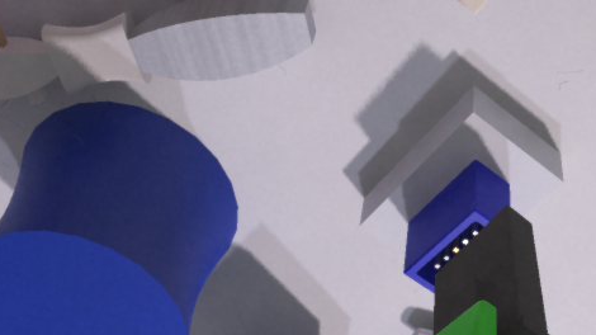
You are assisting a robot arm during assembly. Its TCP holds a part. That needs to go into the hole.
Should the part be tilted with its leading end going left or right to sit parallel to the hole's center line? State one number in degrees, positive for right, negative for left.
1
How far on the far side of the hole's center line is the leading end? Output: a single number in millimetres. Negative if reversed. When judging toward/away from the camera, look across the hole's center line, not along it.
-18
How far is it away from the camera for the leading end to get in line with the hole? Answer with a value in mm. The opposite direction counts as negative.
18
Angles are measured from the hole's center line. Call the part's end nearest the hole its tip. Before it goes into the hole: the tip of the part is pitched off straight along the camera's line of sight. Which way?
Away from the lens
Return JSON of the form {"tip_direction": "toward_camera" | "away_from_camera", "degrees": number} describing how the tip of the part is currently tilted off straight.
{"tip_direction": "away_from_camera", "degrees": 9}
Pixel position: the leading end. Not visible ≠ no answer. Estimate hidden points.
(482, 250)
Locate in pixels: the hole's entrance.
(455, 255)
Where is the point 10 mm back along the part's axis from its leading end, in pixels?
(484, 288)
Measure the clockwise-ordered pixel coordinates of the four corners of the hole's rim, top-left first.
(414, 273), (475, 220), (499, 236), (437, 288)
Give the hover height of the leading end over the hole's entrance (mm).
21
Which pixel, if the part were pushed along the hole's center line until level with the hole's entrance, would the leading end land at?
(482, 168)
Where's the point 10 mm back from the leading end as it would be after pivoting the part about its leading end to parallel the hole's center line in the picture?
(481, 297)
